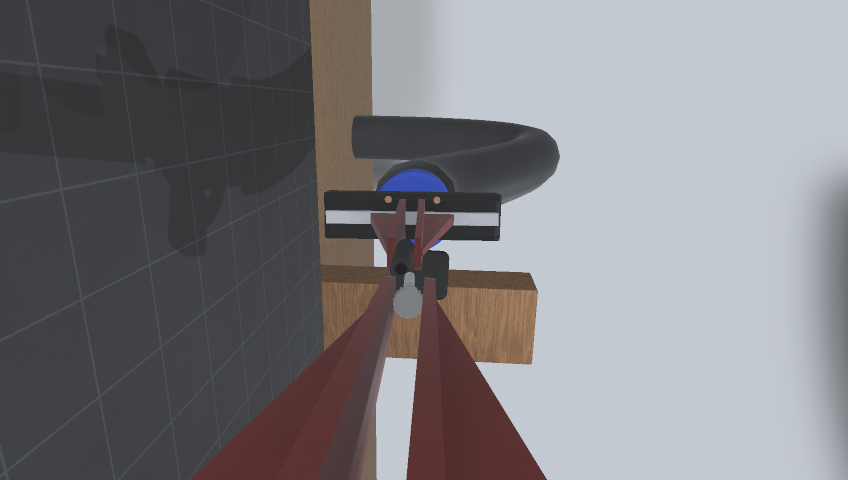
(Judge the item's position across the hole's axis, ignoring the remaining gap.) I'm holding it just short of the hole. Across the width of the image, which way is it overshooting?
To the right.
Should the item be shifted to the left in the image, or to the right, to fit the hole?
It should be shifted to the left.
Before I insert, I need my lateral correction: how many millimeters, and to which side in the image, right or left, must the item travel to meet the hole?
3.8 mm, left
